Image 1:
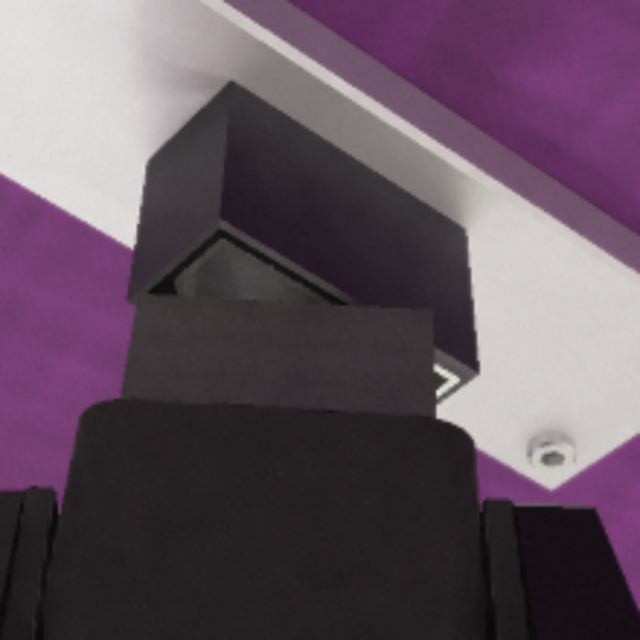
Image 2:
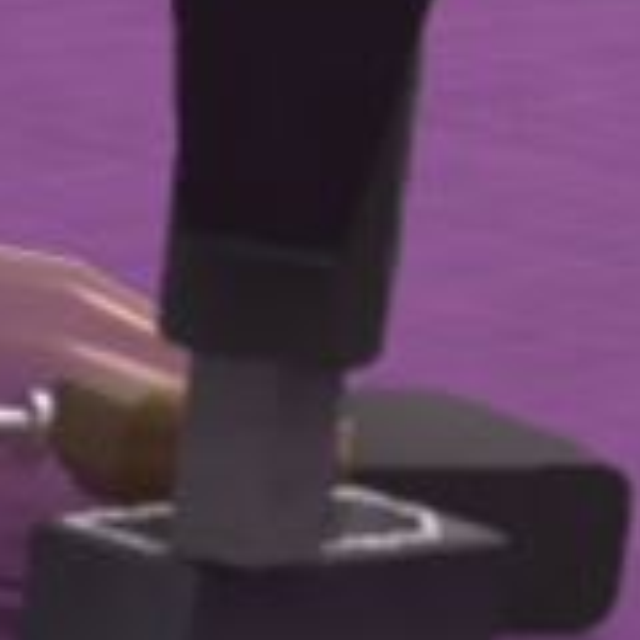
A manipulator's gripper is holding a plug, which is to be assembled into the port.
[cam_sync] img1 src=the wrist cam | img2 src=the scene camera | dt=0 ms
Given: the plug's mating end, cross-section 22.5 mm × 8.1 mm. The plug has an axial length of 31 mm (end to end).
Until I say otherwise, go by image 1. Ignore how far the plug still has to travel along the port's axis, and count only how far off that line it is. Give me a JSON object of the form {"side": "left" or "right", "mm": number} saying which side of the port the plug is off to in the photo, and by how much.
{"side": "left", "mm": 1.7}
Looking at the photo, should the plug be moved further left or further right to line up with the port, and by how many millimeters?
Further right, 1.7 mm
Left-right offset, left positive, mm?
1.7 mm
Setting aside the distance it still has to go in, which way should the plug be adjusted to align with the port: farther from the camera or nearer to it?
Farther
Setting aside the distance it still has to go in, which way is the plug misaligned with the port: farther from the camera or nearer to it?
Nearer
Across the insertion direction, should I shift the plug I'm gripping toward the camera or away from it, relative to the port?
I should shift it away from the camera.
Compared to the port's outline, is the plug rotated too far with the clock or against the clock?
against
